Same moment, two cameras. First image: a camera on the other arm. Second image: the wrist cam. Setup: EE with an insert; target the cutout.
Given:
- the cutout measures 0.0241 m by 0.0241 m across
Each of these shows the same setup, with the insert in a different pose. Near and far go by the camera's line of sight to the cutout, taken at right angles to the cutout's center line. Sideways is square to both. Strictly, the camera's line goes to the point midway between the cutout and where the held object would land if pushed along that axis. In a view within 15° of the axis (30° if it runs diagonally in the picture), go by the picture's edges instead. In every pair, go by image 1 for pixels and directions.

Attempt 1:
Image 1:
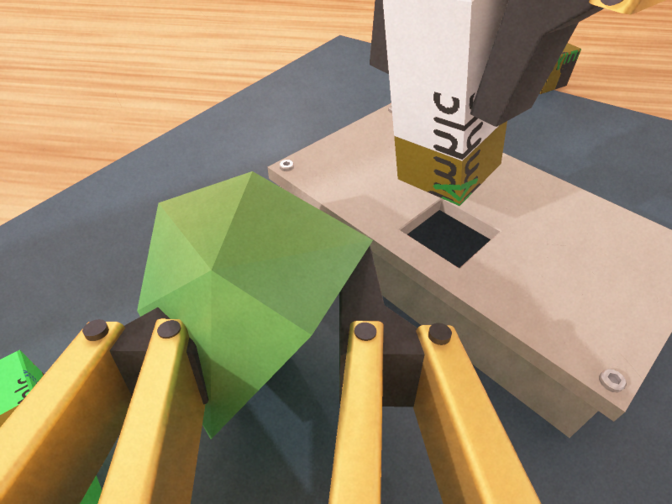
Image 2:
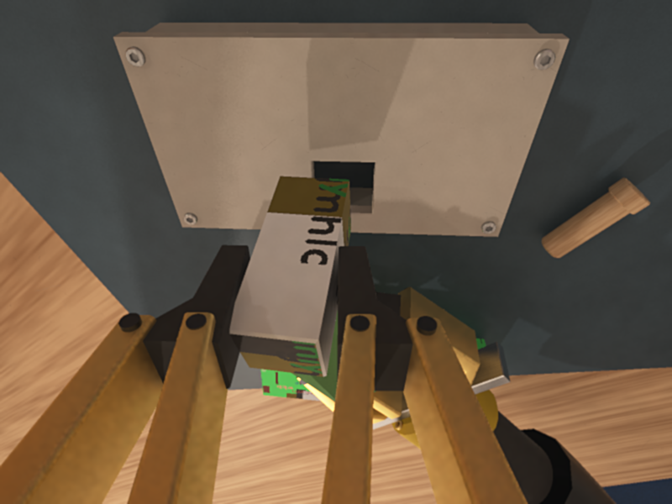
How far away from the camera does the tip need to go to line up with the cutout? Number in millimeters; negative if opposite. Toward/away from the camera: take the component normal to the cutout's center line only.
-8.5

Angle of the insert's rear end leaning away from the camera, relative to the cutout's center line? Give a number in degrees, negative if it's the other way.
-6

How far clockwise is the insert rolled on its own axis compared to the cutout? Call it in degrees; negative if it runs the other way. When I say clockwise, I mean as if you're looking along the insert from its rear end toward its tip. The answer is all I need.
-2
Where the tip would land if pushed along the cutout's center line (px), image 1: [439, 211]
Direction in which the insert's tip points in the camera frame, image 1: [0.18, 0.65, 0.74]

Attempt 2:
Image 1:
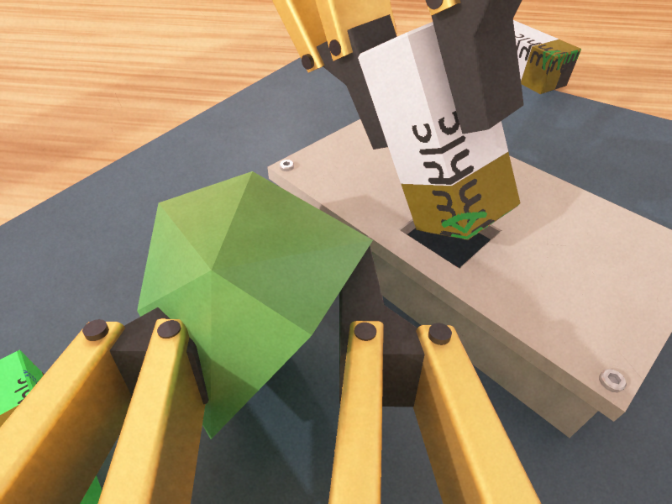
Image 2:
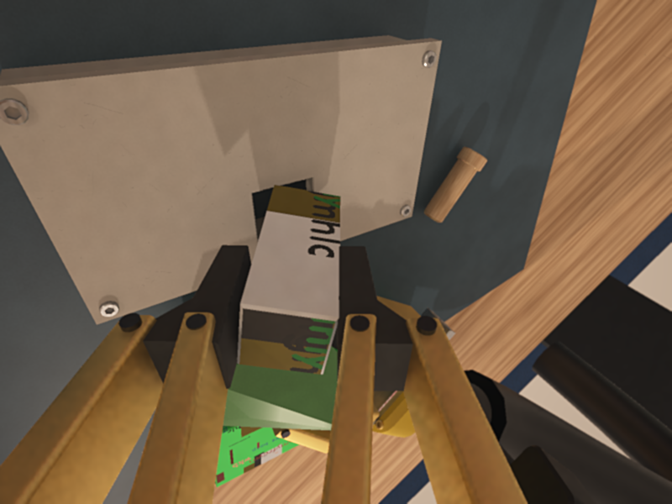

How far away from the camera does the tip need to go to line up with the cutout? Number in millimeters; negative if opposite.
0.7

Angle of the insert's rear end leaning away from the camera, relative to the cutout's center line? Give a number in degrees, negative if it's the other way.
14

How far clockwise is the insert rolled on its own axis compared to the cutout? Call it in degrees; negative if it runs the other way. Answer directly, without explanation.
10
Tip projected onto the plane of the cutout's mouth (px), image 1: [462, 234]
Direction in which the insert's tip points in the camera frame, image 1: [0.37, 0.86, 0.35]
